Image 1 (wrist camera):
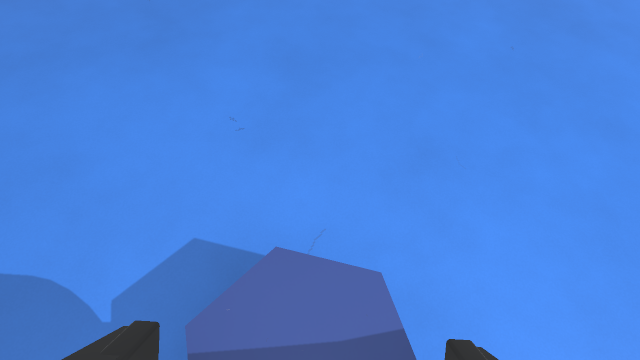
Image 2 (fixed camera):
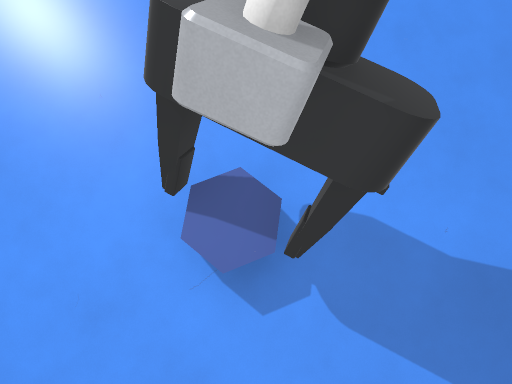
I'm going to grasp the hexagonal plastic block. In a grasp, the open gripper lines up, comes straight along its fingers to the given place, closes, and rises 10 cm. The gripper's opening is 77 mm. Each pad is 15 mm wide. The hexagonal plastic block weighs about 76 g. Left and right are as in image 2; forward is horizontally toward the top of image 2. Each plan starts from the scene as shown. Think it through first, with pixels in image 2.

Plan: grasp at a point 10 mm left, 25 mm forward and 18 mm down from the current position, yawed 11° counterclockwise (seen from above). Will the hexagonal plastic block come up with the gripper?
Open fingertips: (169, 170) and (272, 199)
Their height above the table: 10 mm
Way in: a finger hits the hexagonal plastic block at (274, 195).
Answer: No

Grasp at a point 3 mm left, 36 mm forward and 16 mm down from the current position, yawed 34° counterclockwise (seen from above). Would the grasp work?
Open fingertips: (177, 175) and (284, 163)
Their height above the table: 12 mm
Way in: clear.
The fingers overlap it by 3 mm from their tips.
They meet a corner or a slope.
That's too steep for friction to hold.
Answer: No

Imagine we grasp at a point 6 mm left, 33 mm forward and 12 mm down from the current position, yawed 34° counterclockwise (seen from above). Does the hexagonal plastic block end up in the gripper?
Open fingertips: (171, 179) and (280, 166)
Their height above the table: 16 mm
Way in: clear.
The fingers overlap it by 7 mm from their tips.
They only catch its edge, so the first finger pushes it aside.
Answer: No

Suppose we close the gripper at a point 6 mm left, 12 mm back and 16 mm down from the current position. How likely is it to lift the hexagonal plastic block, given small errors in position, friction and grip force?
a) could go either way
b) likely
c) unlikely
Open fingertips: (176, 211) and (275, 263)
Their height above the table: 12 mm
Way in: clear.
The fingers overlap it by 25 mm from their tips.
Width at the pads: 68 mm
Once gripped, the pads press on it head-on.
Weight: about 76 g
Center of mass: (233, 220)
The pads can hold that.
Answer: b

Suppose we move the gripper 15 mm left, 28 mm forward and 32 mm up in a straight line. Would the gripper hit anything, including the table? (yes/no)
Path of the gripper's tip: (233, 216) to (203, 158)
Height above the table: 28 mm to 60 mm
Nothing is in the way.
Answer: no

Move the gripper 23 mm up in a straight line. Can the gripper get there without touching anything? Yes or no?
Path of the gripper's tip: (233, 216) to (230, 211)
Height above the table: 28 mm to 51 mm
Nothing is in the way.
Answer: Yes
